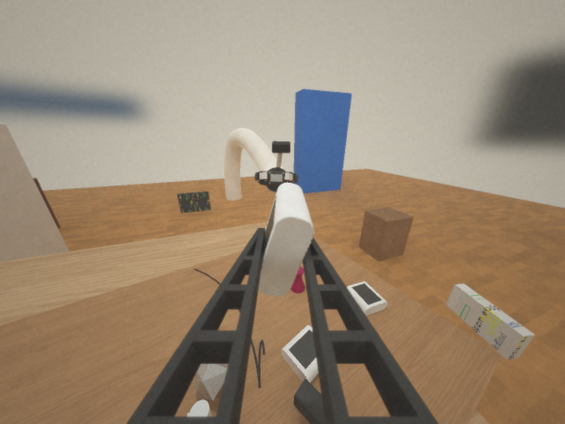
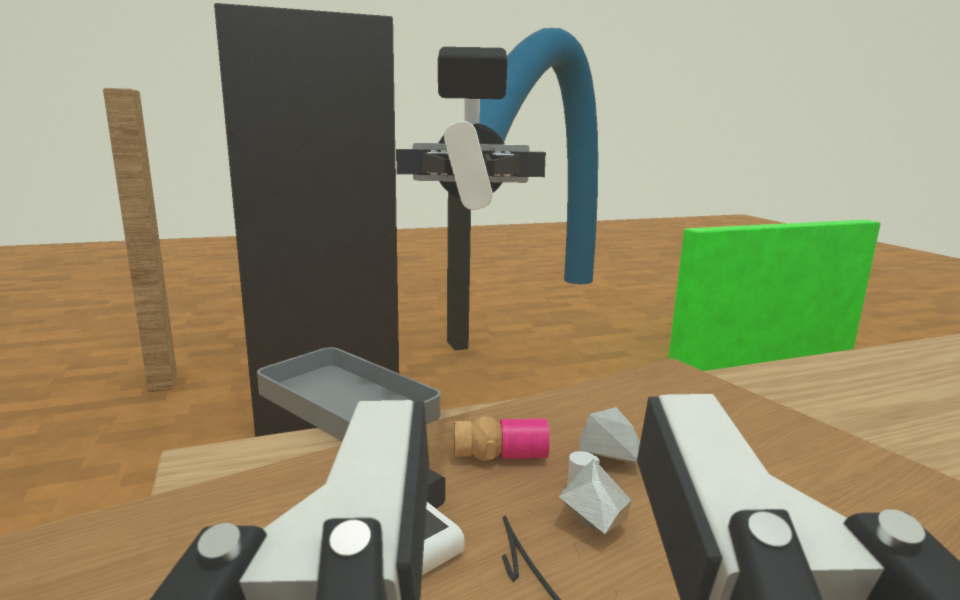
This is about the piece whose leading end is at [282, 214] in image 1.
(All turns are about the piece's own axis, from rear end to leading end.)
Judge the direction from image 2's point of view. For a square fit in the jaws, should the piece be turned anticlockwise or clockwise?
clockwise

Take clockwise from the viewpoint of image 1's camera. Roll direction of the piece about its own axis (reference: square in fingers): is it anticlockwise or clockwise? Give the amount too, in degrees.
clockwise, 16.6°
